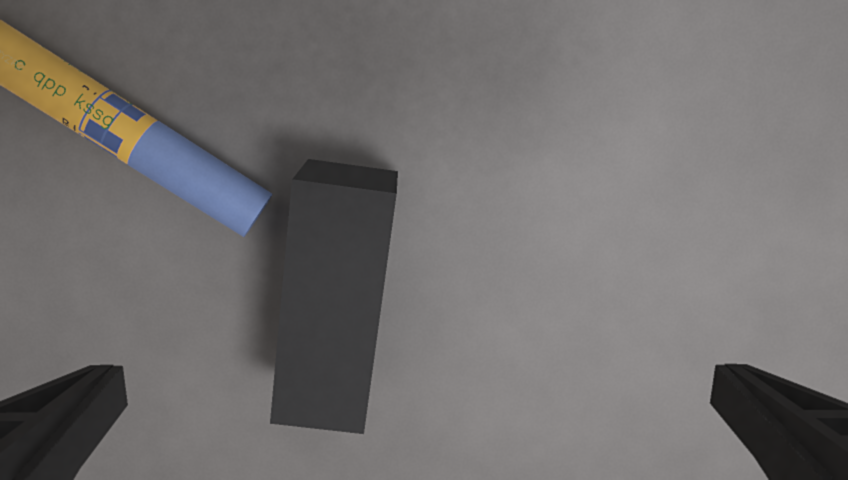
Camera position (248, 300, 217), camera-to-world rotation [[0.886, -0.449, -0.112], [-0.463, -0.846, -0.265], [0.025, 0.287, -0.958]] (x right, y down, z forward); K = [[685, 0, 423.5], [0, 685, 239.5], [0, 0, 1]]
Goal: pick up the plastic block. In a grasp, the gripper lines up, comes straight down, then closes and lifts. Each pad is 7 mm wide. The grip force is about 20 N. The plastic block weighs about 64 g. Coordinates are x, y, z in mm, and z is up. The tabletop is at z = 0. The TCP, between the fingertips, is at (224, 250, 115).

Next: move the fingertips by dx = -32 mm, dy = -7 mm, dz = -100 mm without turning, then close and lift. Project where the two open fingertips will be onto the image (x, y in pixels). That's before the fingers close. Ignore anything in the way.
(178, 289) and (488, 289)

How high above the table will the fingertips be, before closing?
15 mm

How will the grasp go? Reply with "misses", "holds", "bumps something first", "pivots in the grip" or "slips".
holds

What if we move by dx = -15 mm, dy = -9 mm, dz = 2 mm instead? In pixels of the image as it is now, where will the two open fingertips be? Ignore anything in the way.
(81, 471) and (655, 468)

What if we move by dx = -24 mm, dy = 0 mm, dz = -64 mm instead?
(147, 301) and (522, 301)

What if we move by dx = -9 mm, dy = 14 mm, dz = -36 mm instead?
(120, 267) and (579, 268)
